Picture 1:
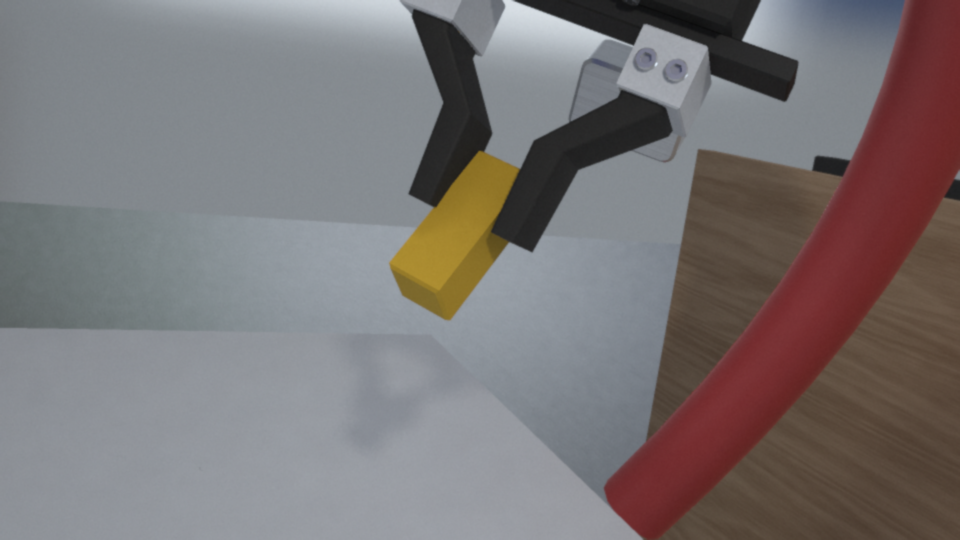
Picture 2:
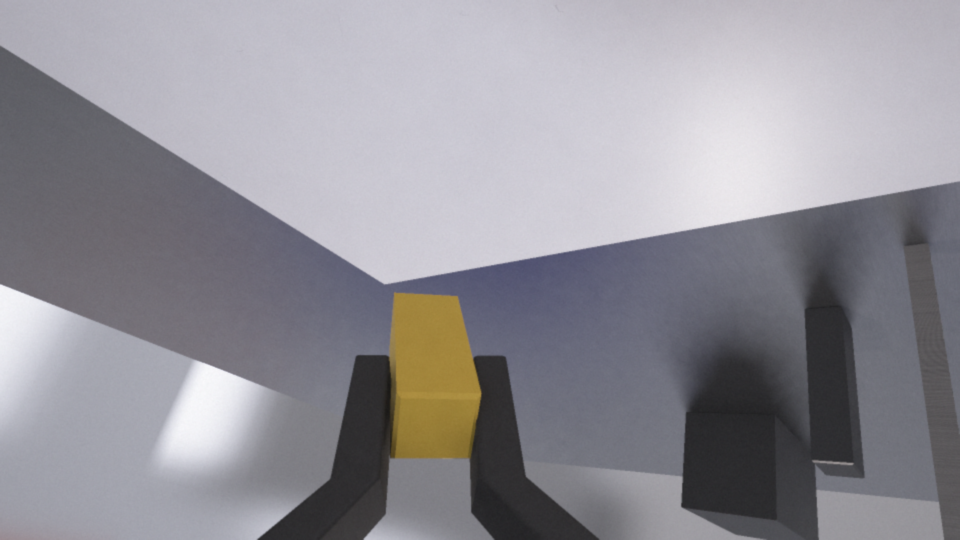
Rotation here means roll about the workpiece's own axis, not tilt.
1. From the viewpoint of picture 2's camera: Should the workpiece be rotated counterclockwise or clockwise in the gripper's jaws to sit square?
counterclockwise
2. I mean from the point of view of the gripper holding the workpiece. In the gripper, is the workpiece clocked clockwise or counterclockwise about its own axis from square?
clockwise
